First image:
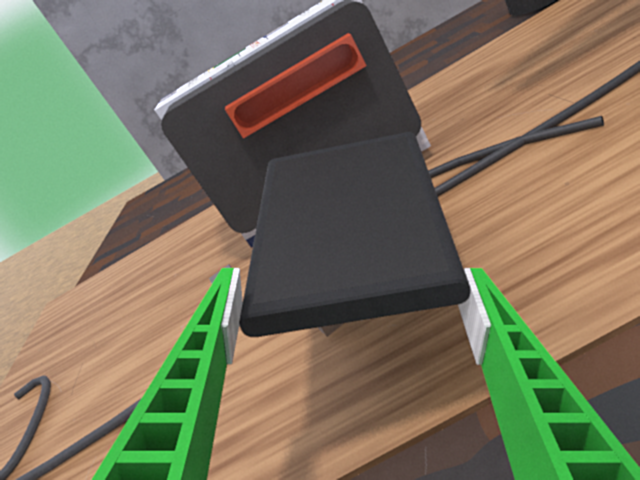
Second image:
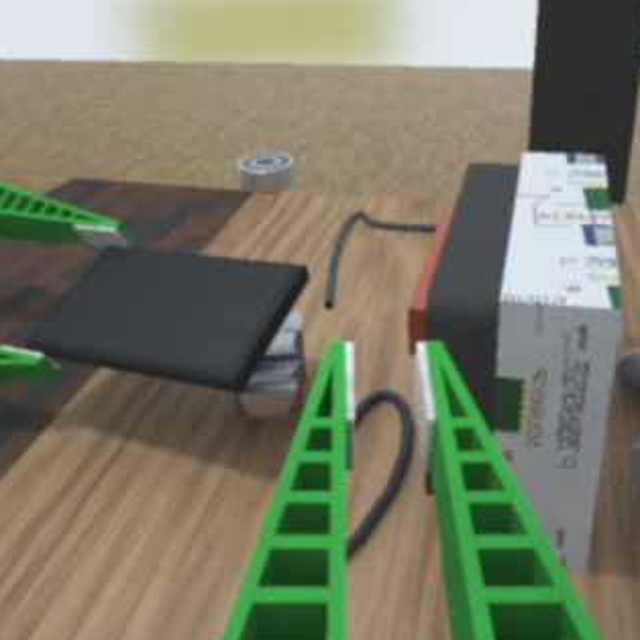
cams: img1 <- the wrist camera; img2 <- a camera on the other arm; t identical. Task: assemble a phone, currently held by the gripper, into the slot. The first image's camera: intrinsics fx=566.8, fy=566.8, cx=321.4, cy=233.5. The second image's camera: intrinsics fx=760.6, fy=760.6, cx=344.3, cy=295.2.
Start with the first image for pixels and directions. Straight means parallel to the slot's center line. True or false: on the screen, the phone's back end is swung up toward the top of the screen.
False

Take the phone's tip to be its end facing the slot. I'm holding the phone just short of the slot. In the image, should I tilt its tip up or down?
Down

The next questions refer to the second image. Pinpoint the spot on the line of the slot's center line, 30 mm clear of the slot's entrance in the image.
[349, 273]

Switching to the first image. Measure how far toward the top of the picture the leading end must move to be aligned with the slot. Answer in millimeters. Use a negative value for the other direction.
19.5

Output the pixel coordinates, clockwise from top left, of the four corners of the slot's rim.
[229, 110], [349, 39], [362, 64], [244, 134]

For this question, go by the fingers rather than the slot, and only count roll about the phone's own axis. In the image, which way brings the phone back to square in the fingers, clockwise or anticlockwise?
clockwise

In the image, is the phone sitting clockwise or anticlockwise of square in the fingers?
anticlockwise

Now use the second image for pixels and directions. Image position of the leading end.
[275, 325]

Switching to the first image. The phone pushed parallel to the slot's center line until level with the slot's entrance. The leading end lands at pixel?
[323, 122]

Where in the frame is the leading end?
[341, 154]

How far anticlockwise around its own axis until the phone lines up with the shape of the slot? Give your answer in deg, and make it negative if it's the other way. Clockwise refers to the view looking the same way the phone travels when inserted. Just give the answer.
16

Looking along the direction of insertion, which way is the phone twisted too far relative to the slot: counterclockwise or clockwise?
clockwise

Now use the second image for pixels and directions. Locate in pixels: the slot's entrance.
[426, 278]

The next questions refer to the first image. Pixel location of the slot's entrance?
[295, 87]

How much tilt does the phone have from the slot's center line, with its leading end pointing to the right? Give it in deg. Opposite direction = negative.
7

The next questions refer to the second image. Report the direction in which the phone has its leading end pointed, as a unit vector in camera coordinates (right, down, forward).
[0.90, 0.11, -0.42]

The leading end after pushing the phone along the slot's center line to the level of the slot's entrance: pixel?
[424, 338]

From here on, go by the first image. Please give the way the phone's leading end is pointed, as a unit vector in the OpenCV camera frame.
[0.00, -0.54, 0.84]

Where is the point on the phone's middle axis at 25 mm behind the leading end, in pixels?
[343, 179]

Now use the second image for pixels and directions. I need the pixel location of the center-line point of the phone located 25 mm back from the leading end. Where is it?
[224, 318]

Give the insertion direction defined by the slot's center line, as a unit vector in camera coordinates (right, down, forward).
[0.97, 0.07, -0.24]

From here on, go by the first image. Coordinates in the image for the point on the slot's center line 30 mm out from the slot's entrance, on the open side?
[301, 98]
